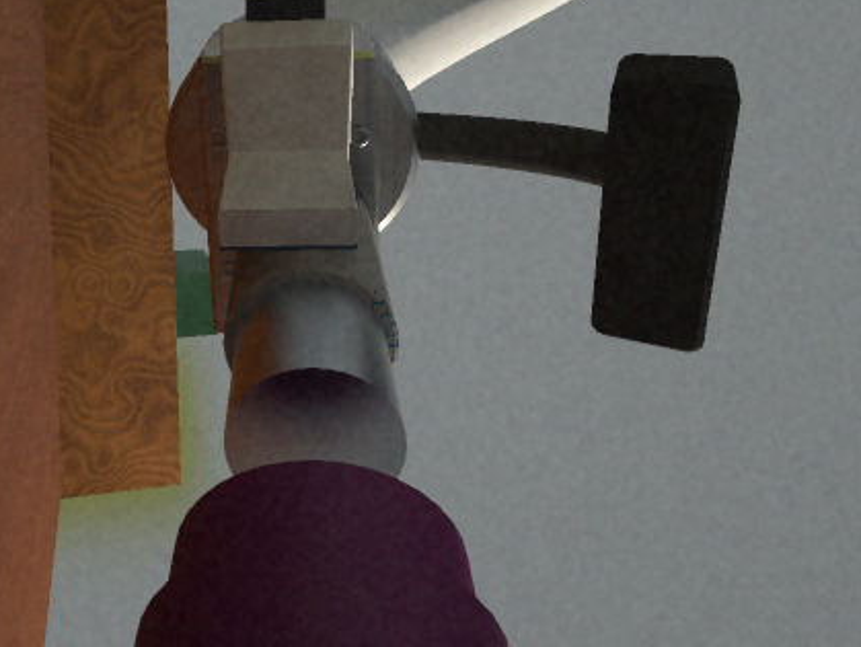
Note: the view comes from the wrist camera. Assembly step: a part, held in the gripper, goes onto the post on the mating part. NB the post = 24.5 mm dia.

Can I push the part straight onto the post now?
Not yet. Swing the part's back end 6 degrees toward the camera, pivoting on its leading end. Move the part 2.1 mm away from the camera. Then guide it straight on.
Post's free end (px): (314, 446)
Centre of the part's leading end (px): (318, 565)
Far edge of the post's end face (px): (317, 518)
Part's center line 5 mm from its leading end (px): (319, 611)
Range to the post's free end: 10.8 cm
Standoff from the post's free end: 20.4 mm
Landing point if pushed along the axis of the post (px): (313, 433)
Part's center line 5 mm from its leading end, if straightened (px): (320, 608)
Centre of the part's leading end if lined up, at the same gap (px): (319, 580)
